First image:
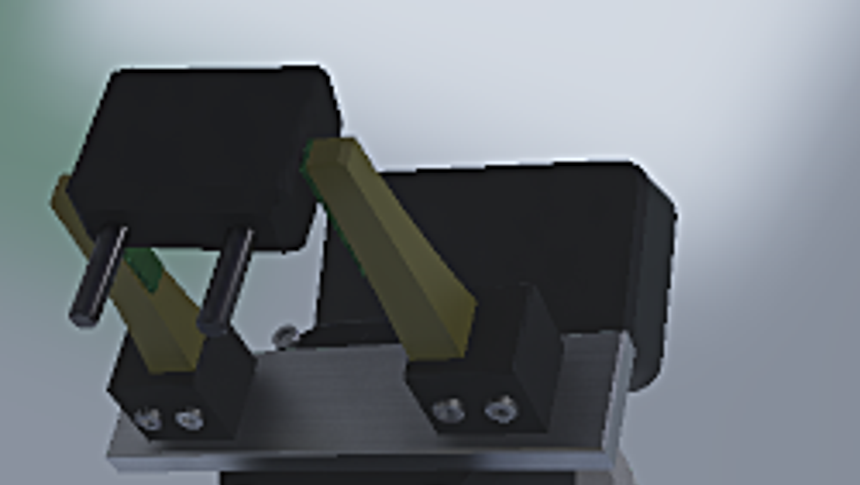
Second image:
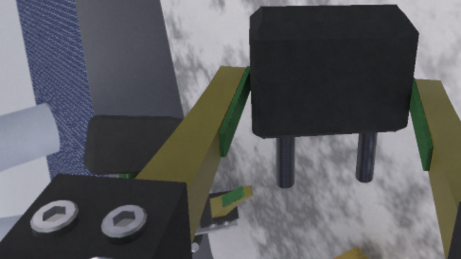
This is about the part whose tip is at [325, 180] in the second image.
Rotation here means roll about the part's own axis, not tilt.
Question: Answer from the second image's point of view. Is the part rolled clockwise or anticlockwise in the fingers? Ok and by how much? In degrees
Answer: 10 degrees anticlockwise
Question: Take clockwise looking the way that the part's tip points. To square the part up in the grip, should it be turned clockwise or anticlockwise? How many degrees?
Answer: 10 degrees clockwise
